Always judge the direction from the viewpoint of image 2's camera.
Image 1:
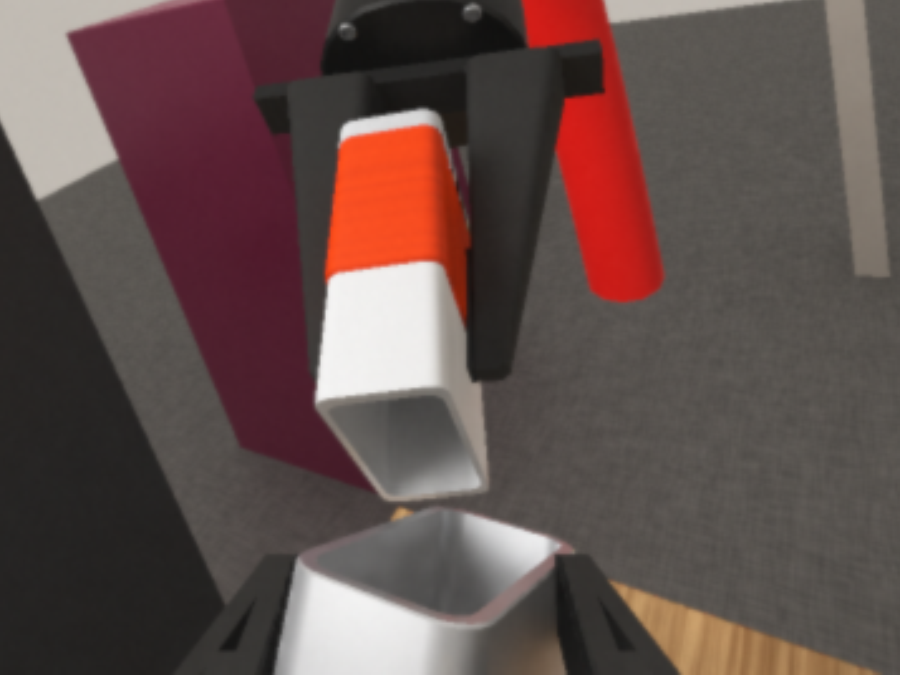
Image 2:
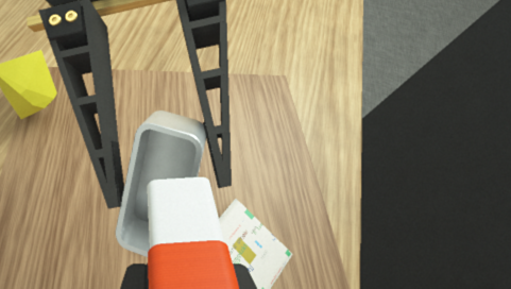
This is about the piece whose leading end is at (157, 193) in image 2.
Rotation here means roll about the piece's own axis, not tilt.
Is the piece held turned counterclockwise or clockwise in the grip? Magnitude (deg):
clockwise, 25°
